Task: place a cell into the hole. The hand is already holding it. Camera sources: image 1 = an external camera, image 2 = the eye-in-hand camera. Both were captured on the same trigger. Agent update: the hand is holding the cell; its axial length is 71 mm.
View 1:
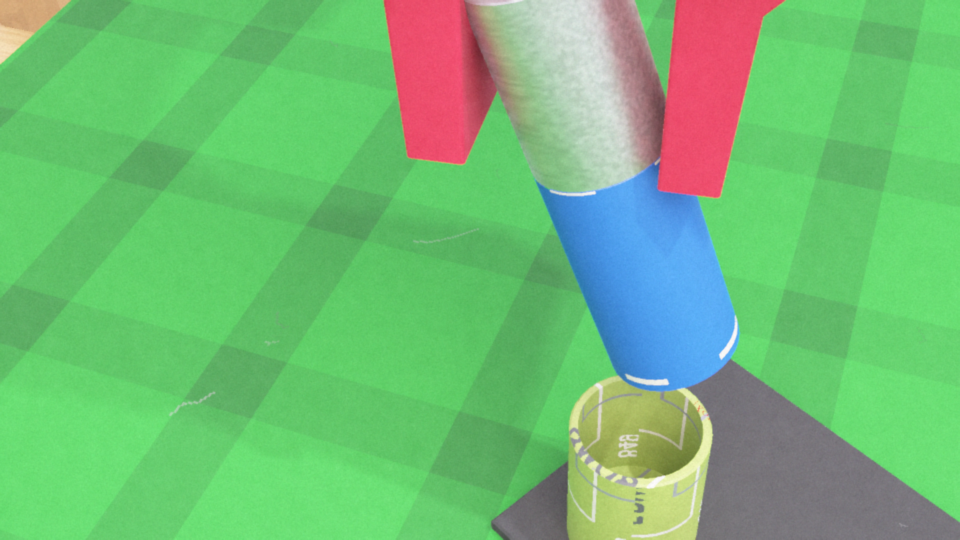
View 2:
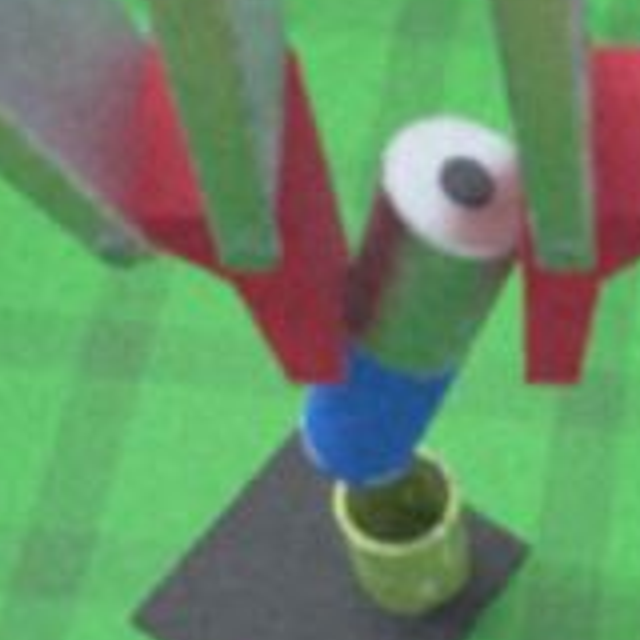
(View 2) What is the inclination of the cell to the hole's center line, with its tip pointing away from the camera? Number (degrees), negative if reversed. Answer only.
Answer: 8
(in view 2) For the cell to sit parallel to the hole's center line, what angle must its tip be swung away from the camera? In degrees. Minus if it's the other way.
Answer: -8
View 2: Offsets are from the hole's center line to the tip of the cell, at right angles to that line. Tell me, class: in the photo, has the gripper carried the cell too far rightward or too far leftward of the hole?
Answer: It has carried it too far leftward.
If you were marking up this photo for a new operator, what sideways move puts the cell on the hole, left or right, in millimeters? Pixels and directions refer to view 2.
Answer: Right, 4.0 mm
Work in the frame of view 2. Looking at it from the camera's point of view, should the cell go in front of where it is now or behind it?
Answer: front
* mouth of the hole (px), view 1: (640, 426)
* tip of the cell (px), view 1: (674, 344)
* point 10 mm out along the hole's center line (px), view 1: (643, 390)
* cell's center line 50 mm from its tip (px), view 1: (580, 87)
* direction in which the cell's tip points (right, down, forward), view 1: [0.35, 0.73, 0.58]
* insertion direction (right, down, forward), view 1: [0.04, 0.70, 0.71]
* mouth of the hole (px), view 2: (396, 496)
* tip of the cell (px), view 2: (358, 435)
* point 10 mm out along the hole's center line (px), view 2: (390, 472)
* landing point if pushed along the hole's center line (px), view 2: (375, 495)
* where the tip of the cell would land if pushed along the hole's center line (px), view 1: (664, 432)
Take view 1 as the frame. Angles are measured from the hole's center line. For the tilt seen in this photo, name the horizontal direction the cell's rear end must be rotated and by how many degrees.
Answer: Right, 19°
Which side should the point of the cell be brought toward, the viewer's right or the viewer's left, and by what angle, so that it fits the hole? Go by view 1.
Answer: The viewer's left, 19°
